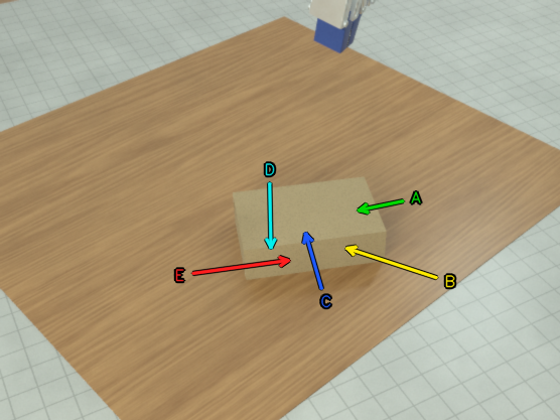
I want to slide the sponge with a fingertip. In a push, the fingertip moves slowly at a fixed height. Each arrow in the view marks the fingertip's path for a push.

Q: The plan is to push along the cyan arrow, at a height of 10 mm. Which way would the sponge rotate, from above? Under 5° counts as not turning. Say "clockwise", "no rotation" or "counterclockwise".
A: counterclockwise
